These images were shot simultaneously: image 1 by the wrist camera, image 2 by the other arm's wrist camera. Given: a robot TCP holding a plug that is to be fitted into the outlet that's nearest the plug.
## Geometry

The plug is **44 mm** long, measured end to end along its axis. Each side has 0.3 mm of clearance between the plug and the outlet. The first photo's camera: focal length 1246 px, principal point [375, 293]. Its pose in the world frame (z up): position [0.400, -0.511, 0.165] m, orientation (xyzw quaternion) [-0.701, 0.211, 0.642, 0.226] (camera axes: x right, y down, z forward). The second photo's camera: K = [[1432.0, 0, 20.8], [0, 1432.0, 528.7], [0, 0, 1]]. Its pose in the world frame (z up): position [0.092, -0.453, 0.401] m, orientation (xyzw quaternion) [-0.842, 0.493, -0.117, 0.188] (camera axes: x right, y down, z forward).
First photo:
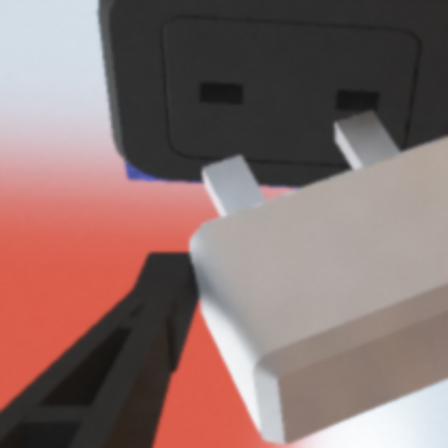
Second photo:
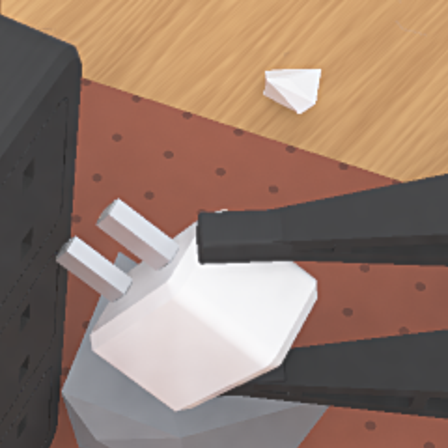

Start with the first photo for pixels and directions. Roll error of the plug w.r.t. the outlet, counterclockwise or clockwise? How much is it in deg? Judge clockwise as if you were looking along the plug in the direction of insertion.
counterclockwise, 5 degrees
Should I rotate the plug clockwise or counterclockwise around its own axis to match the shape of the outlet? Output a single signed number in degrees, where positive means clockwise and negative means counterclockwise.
5
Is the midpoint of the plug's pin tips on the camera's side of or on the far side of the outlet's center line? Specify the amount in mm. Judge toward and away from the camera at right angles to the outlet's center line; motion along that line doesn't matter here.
camera's side, 2 mm
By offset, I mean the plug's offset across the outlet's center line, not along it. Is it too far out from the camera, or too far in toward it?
Too far in toward the camera, 2 mm.
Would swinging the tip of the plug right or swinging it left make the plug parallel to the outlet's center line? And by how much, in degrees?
right, 25 degrees
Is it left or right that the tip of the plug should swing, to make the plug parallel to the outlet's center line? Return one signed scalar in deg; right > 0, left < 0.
25
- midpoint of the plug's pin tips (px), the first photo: [288, 145]
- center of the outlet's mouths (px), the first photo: [289, 97]
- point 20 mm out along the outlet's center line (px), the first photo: [285, 191]
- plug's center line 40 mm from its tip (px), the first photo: [401, 339]
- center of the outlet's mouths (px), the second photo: [27, 211]
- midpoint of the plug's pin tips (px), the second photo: [84, 229]
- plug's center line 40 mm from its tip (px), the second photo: [236, 344]
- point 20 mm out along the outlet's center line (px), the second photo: [114, 250]
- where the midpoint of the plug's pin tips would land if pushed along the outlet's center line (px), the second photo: [31, 205]
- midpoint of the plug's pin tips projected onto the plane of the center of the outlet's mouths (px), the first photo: [290, 89]
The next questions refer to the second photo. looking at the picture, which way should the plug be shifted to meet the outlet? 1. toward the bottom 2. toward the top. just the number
1
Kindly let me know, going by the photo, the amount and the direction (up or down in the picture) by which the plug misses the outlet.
Up, 1 mm
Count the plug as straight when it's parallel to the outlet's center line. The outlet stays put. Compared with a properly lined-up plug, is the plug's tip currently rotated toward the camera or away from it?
The tip is rotated 22° toward the camera.
